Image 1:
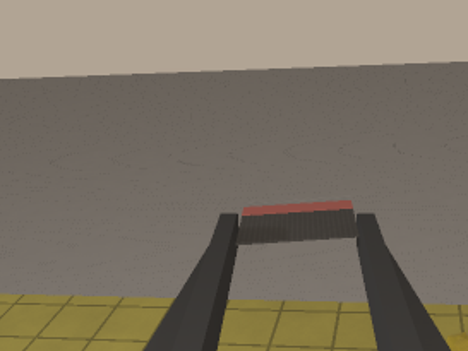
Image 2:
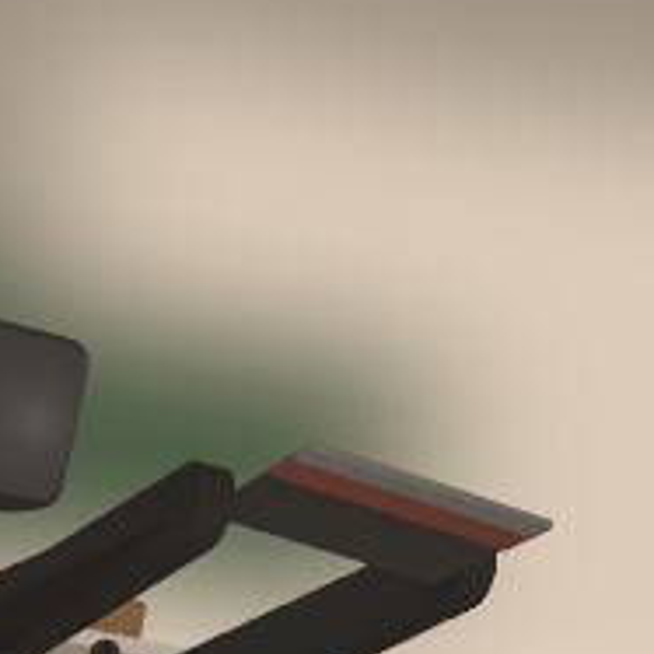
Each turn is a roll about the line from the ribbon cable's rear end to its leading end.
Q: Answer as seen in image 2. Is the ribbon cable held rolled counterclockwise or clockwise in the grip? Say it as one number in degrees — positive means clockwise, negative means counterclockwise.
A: 4

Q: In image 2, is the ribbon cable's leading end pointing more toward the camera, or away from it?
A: toward

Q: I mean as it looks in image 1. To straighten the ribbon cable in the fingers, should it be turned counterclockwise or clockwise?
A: clockwise

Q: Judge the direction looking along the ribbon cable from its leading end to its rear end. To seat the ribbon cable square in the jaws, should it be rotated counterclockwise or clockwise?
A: counterclockwise

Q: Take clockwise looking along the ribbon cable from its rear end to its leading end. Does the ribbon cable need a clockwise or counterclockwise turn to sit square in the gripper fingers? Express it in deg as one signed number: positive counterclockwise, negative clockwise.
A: -4
